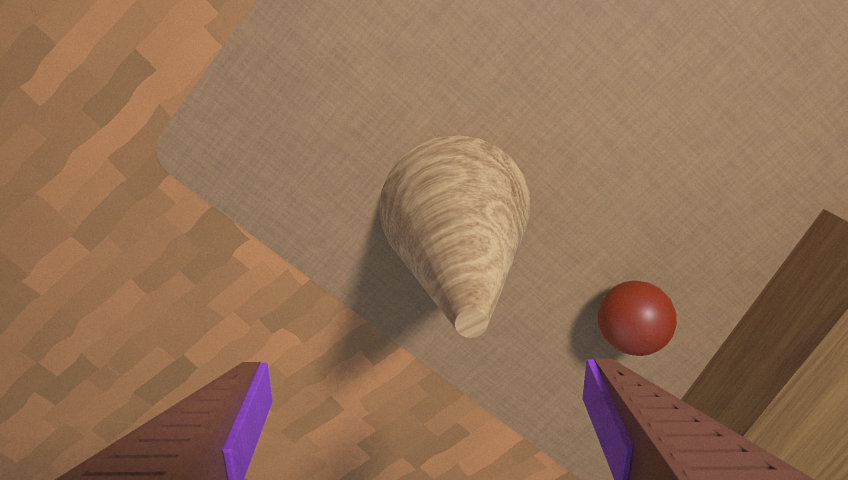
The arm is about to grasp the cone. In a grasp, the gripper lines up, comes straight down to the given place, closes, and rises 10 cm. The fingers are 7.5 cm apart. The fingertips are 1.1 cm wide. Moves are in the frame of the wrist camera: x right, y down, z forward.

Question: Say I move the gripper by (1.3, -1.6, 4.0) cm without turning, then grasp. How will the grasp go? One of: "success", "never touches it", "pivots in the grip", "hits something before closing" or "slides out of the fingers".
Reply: success
